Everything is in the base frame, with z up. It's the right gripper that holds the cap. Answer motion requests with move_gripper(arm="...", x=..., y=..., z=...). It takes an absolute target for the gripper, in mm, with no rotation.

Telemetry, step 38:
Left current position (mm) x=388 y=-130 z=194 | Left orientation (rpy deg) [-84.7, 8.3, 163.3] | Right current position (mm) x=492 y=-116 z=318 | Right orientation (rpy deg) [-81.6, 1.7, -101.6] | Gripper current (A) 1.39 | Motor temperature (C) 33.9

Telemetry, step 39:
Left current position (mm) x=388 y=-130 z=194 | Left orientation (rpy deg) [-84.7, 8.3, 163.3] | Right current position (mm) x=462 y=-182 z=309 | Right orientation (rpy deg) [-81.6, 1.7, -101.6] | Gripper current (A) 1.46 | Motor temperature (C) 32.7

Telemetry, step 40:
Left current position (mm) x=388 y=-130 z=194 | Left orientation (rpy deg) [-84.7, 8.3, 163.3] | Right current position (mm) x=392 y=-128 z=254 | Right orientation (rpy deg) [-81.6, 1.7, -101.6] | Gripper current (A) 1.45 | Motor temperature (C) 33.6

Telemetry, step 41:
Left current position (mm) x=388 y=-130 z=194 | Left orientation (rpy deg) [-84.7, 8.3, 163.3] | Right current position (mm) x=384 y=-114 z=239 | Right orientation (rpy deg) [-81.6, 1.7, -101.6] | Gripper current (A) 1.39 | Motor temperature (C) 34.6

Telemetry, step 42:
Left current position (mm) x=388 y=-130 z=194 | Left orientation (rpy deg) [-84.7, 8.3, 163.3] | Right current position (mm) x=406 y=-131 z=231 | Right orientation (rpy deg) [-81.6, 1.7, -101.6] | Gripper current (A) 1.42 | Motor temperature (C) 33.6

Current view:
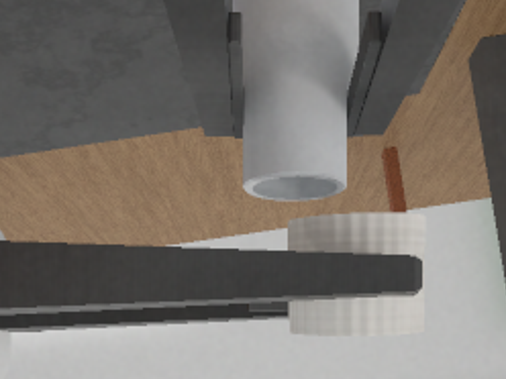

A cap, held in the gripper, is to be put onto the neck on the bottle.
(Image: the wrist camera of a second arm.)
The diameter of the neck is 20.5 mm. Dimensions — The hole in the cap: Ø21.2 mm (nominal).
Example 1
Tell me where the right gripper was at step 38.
x=492 y=-116 z=318
